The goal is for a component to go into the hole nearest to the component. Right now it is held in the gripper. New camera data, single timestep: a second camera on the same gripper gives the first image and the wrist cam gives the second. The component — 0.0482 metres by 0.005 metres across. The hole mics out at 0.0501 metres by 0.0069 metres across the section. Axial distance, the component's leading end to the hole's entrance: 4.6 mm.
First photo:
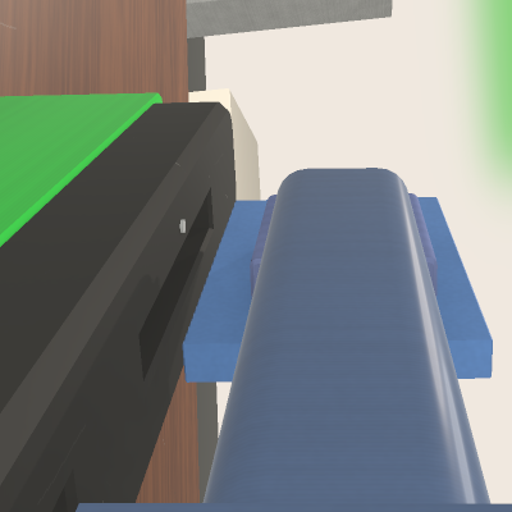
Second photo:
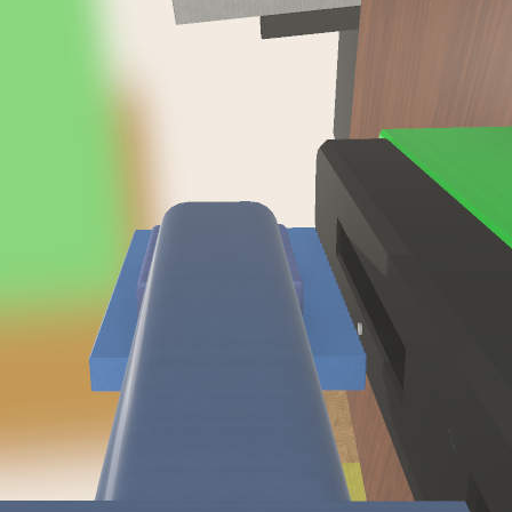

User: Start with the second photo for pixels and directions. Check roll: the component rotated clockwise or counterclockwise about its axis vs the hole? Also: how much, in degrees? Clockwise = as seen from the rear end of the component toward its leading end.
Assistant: 0.0 degrees

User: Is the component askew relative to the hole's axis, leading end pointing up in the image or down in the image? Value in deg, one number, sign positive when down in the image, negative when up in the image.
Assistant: +0.1

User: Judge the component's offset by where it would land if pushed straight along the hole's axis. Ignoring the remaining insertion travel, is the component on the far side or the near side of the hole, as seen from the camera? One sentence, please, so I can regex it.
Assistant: It is on the near side.

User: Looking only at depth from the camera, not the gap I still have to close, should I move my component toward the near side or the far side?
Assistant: Toward the far side.

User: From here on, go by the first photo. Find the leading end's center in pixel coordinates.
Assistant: (215, 272)

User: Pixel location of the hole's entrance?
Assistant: (185, 269)

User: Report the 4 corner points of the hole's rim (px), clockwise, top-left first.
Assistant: (210, 191), (213, 227), (145, 389), (140, 336)

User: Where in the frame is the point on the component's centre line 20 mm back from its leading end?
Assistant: (350, 270)

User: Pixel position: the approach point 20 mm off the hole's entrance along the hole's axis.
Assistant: (319, 267)

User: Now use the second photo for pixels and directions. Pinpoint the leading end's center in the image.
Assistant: (335, 291)

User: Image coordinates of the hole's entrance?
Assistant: (362, 290)

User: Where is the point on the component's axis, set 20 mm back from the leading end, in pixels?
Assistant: (213, 293)

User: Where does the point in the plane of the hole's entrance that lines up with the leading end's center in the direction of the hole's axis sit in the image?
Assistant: (363, 291)

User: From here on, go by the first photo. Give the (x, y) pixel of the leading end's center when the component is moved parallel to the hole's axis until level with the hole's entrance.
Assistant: (184, 273)
